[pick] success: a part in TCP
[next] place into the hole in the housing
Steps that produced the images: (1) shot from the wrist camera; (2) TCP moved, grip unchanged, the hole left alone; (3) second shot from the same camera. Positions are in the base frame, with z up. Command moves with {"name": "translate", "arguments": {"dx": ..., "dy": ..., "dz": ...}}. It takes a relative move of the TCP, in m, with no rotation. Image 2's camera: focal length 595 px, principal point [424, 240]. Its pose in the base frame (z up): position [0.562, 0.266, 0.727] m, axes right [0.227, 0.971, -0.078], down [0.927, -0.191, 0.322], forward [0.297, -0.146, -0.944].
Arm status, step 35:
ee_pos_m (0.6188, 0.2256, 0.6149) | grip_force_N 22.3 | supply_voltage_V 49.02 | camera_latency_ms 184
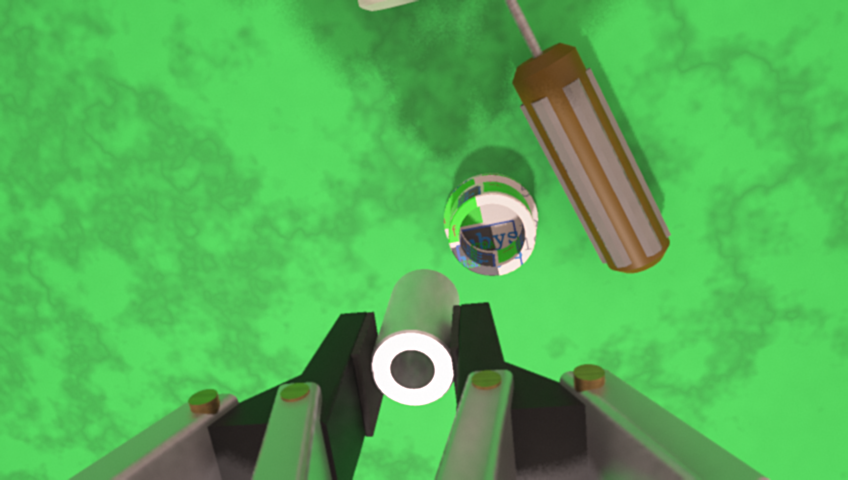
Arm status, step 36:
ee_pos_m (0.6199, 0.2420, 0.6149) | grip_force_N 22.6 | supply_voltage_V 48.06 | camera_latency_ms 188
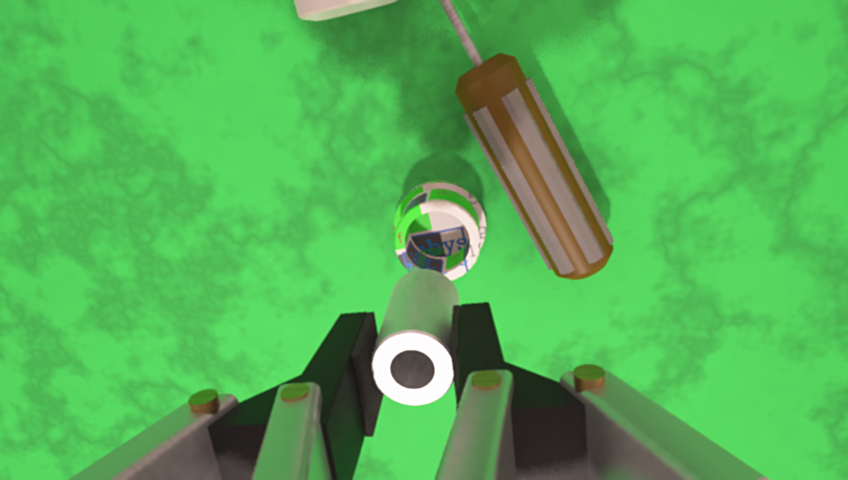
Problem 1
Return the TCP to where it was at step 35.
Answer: {"name": "translate", "arguments": {"dx": -0.0011, "dy": -0.0164, "dz": 0.0000}}

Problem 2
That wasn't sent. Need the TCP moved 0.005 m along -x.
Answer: {"name": "translate", "arguments": {"dx": -0.0050, "dy": 0.0000, "dz": 0.0000}}

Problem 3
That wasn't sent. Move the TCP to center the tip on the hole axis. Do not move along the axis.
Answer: {"name": "translate", "arguments": {"dx": -0.0023, "dy": 0.0014, "dz": 0.0000}}
